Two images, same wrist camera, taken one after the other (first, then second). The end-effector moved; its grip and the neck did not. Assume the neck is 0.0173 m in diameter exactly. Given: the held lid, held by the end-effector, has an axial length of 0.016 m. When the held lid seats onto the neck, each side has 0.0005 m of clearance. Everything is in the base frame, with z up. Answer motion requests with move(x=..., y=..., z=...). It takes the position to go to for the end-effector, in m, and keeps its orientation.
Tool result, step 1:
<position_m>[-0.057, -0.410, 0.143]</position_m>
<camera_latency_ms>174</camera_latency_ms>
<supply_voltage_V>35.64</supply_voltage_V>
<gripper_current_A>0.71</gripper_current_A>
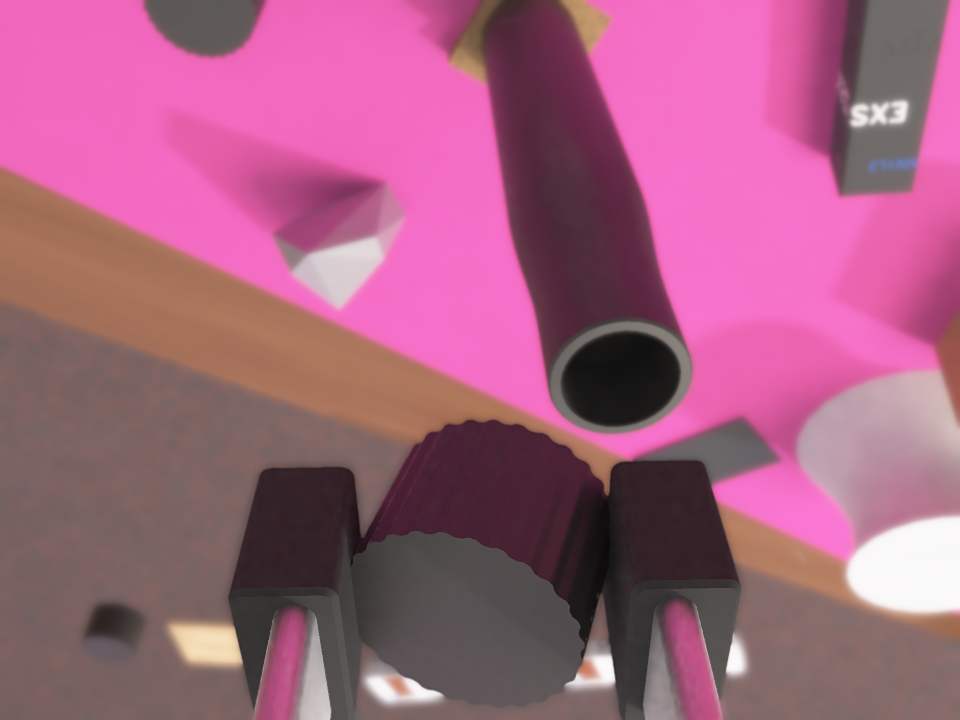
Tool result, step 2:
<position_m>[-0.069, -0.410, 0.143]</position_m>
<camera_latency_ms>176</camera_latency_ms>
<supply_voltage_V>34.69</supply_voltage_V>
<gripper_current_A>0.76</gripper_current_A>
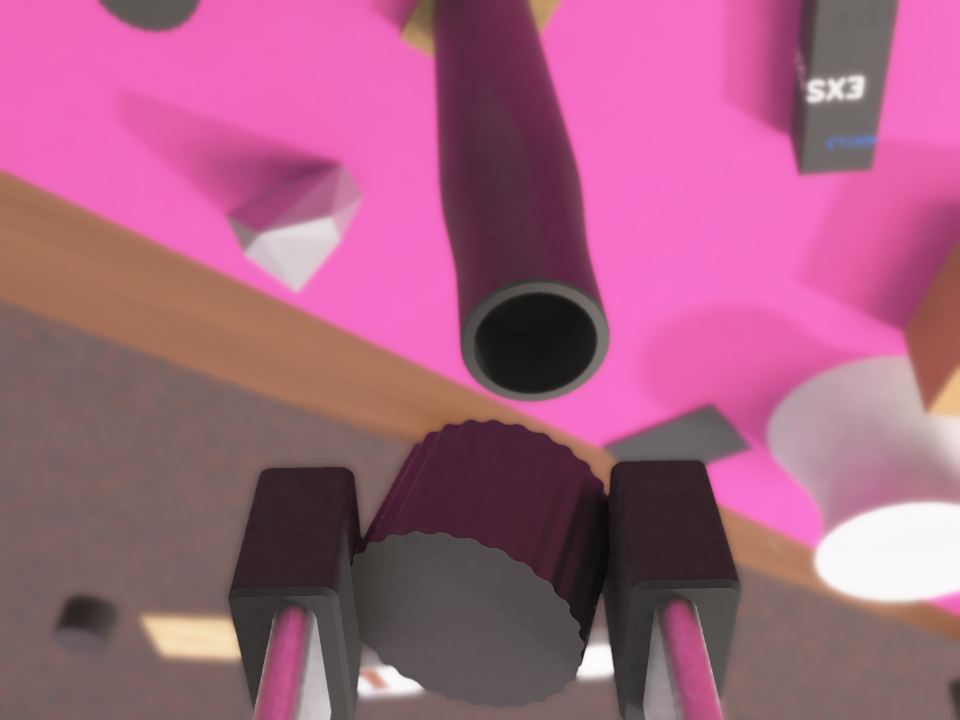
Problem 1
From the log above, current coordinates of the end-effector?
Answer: [-0.069, -0.410, 0.143]
